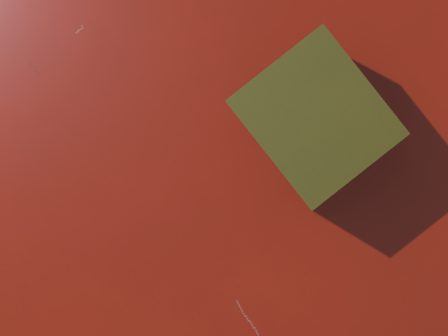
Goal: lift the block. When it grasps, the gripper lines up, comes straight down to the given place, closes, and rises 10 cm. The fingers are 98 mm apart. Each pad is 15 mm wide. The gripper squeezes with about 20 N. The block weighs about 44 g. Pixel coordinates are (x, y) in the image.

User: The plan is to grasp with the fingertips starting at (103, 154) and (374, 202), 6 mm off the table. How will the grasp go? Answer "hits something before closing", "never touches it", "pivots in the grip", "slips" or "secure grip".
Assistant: slips
